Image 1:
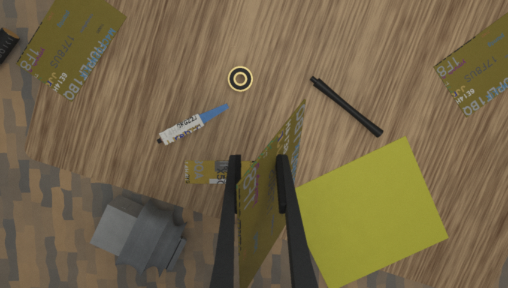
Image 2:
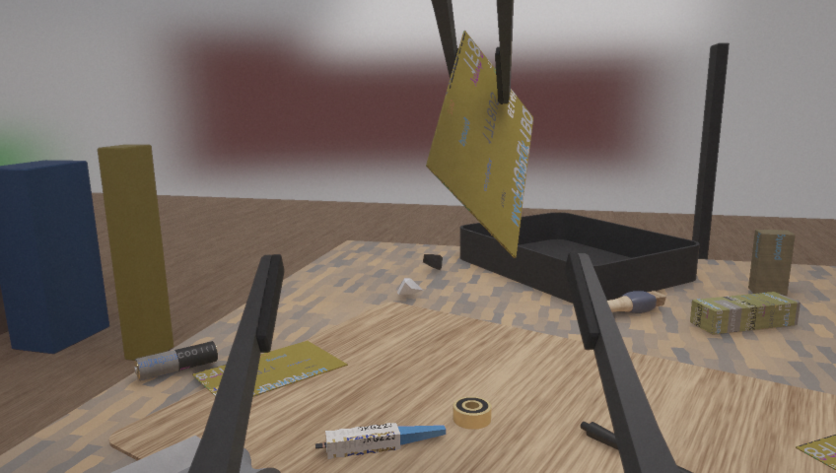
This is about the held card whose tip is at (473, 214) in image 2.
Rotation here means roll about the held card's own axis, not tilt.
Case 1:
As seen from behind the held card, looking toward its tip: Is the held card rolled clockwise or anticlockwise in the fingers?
Clockwise
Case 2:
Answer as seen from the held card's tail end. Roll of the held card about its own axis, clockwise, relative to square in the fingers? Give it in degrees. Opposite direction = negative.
31
